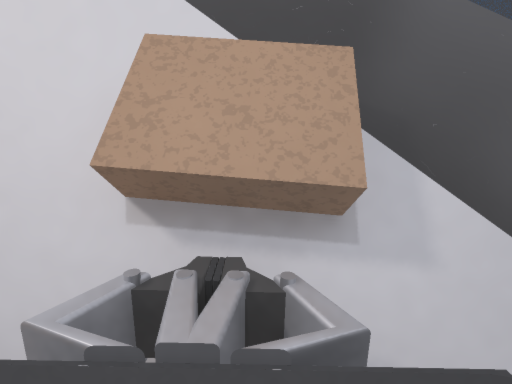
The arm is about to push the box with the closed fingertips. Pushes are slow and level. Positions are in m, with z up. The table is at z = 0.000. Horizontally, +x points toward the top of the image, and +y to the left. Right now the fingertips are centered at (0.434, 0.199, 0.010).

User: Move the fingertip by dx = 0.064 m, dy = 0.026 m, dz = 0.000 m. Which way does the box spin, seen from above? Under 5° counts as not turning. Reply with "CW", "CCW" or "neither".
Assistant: CW

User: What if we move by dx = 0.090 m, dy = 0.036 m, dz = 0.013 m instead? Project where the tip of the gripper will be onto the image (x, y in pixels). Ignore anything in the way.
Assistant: (150, 77)

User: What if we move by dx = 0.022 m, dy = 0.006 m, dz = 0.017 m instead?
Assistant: (198, 213)
